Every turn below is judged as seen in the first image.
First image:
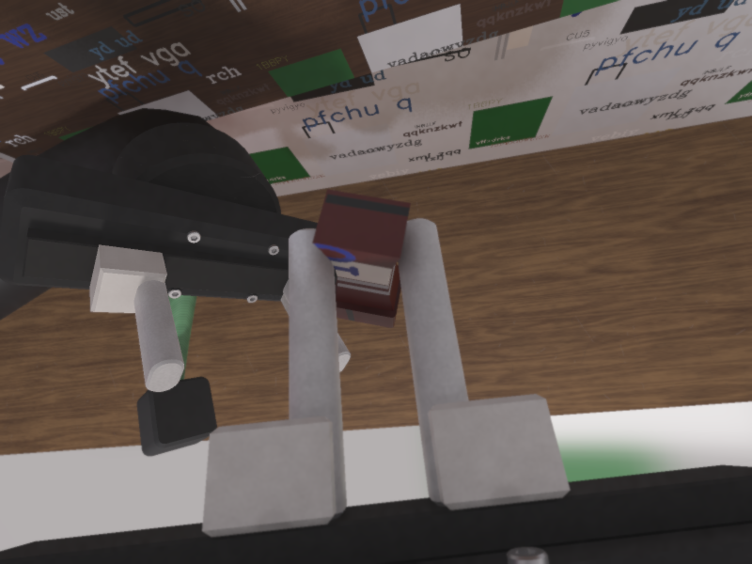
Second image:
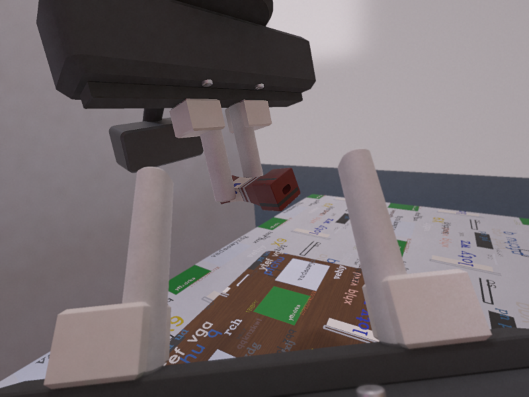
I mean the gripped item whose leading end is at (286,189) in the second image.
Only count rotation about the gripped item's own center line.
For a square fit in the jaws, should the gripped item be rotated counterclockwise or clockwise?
Counterclockwise

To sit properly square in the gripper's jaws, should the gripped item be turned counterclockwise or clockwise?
Counterclockwise
